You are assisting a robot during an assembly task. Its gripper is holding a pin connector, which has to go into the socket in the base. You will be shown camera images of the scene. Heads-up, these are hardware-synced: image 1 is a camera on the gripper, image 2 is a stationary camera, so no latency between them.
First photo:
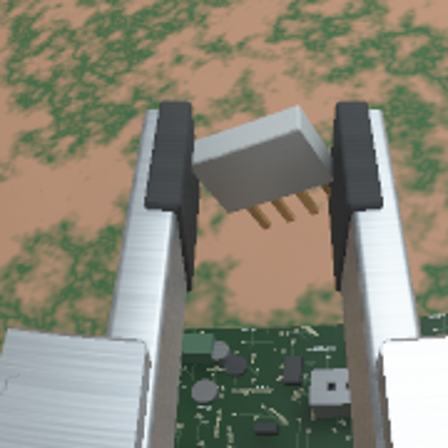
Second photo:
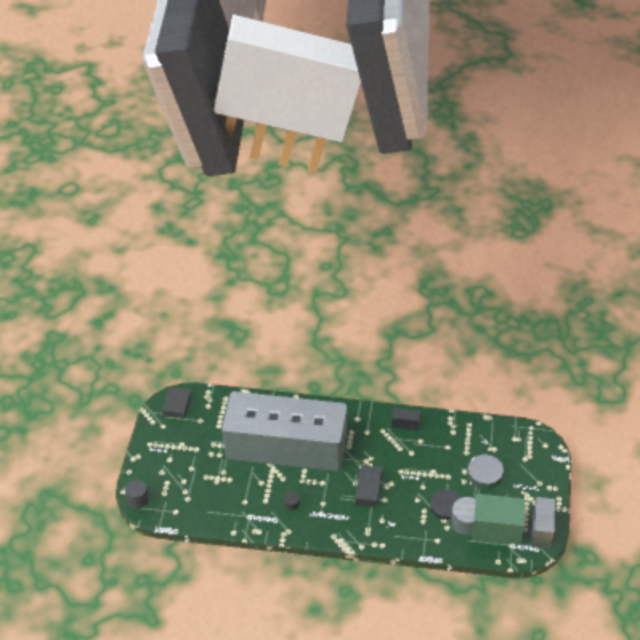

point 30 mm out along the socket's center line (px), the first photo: (343, 338)
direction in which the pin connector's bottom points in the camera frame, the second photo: [-0.28, 0.59, 0.76]
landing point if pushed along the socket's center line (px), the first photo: (354, 374)
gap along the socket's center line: 77.8 mm
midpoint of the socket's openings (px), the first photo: (359, 384)
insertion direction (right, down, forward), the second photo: [-0.04, 0.63, 0.78]
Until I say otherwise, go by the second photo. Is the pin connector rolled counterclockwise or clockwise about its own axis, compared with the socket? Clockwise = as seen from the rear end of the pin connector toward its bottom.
counterclockwise
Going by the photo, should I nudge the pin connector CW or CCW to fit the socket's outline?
Nudge it 5° CW.
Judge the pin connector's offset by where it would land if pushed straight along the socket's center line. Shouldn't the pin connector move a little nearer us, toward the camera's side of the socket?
No
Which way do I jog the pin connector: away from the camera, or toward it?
away
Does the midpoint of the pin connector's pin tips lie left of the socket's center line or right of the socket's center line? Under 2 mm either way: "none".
none
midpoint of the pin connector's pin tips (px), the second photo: (268, 159)
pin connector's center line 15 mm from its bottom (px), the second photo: (286, 92)
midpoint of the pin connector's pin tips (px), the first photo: (302, 215)
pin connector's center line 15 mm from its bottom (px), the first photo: (268, 170)
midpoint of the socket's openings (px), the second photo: (284, 416)
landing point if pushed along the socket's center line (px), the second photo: (287, 429)
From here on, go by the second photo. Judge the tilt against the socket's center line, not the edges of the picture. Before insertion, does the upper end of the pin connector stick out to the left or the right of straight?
right
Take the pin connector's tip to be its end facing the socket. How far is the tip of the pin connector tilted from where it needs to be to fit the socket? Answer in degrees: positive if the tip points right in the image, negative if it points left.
-14°
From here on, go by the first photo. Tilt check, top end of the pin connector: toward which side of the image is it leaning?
Left
